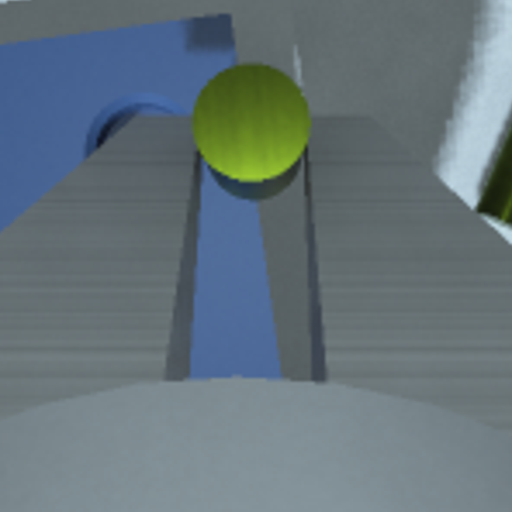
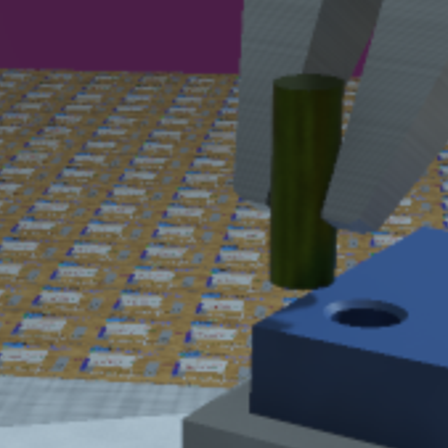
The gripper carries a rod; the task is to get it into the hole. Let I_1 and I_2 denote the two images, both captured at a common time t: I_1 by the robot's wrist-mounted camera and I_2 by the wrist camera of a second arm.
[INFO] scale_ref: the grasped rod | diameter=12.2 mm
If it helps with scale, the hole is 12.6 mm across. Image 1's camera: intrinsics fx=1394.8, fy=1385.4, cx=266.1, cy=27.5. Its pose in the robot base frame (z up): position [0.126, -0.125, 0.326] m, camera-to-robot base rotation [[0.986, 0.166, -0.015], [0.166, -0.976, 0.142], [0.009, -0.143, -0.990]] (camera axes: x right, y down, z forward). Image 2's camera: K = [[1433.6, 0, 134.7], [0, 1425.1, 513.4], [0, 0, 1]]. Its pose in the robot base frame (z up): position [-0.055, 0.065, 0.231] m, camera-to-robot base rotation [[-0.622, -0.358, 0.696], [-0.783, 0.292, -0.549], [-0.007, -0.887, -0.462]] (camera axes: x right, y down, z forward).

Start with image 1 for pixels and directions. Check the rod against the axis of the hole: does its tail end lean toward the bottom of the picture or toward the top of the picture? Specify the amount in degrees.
2.1 degrees up
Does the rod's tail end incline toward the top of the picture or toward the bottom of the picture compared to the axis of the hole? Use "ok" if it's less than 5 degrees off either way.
ok
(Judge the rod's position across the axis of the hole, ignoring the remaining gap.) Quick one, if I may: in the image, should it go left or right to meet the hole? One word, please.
left
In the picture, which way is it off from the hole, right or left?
right
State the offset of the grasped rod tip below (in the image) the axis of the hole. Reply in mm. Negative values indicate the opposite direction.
1
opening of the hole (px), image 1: [142, 150]
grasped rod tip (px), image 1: [254, 152]
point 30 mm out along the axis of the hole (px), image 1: [121, 134]
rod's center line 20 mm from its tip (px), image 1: [252, 136]
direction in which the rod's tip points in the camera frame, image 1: [0.00, 0.18, 0.98]
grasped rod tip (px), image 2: [301, 278]
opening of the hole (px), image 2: [365, 313]
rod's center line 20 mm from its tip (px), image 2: [305, 171]
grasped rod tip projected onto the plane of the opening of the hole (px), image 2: [301, 295]
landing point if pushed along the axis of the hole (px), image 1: [254, 154]
